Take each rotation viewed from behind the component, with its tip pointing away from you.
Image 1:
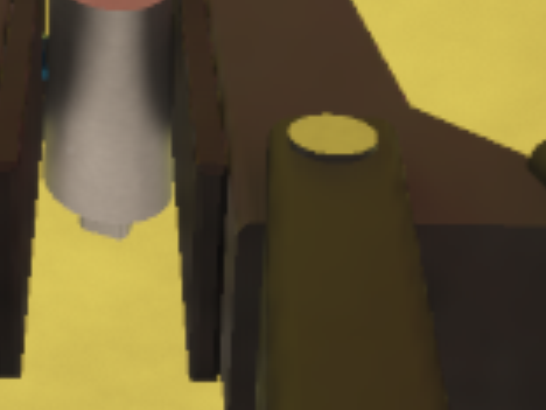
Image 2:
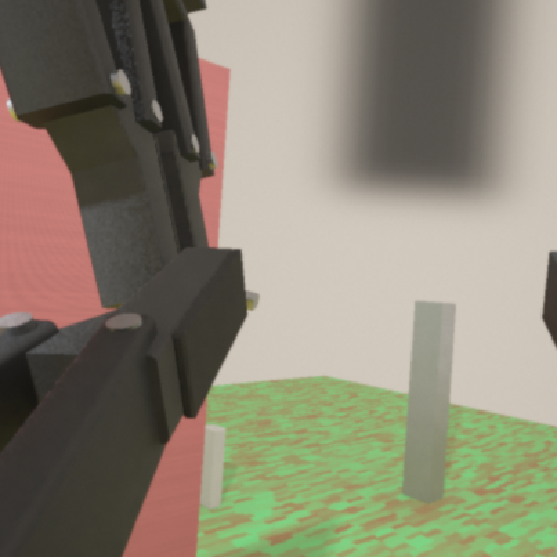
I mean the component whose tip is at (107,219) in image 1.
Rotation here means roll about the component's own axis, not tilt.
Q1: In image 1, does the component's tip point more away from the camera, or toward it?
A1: Away
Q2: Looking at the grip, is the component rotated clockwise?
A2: Yes
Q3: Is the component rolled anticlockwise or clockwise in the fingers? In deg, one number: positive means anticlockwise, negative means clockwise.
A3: -17
